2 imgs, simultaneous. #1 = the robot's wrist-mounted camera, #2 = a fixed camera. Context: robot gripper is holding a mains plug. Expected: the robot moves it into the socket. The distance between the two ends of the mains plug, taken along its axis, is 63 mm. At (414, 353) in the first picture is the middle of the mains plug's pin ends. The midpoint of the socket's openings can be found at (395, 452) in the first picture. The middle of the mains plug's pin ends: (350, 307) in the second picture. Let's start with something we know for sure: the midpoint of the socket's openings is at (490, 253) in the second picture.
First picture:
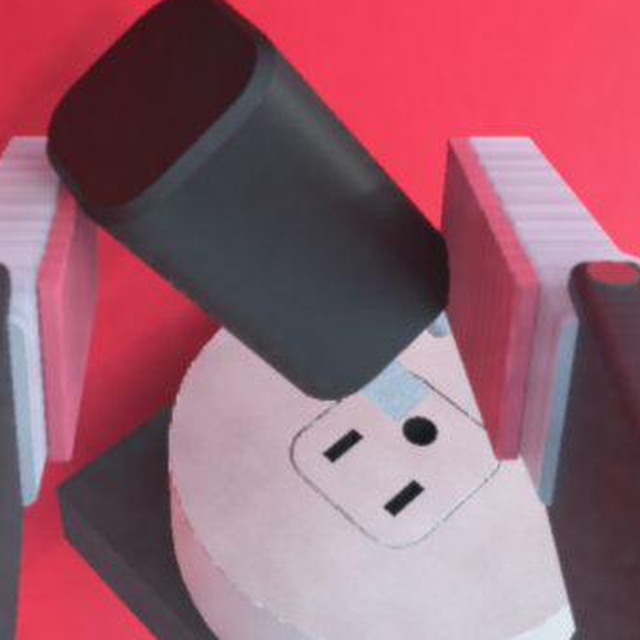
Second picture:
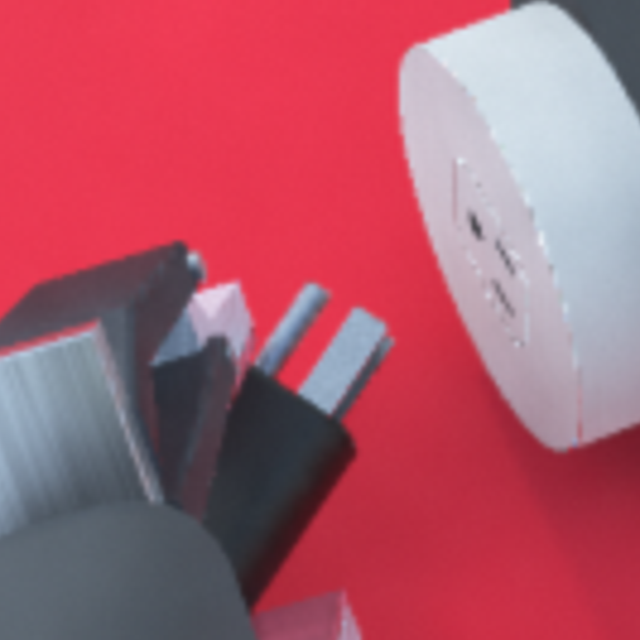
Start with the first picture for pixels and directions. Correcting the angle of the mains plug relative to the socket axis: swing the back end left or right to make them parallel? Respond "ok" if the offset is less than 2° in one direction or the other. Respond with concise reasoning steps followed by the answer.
Tip at (414, 353)
50 mm back along its center line: (215, 161)
If it were straight, that would be at (464, 78)
The difference has a component of 229.1 px left
At about 8.77 px/mm, that's 229.1 / 8.77 = 26.1 mm
Its back end leans asin(26.1 / 50) = 31° that way, so its tip points right
=> Right
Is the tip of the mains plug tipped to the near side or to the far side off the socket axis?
Far side
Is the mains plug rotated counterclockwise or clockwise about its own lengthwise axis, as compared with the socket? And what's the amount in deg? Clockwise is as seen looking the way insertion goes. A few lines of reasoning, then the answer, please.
Across its tip, its midline runs from (372, 393) to (455, 313)
Matched to the socket, that would run from (380, 400) to (447, 306)
So it's rolled about 13° clockwise
=> 13° clockwise
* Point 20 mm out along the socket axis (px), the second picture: (379, 296)
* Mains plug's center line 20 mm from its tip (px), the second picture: (281, 409)
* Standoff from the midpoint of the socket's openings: 25.1 mm
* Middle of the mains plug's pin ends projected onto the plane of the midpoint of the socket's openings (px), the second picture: (490, 253)
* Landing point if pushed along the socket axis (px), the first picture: (395, 453)
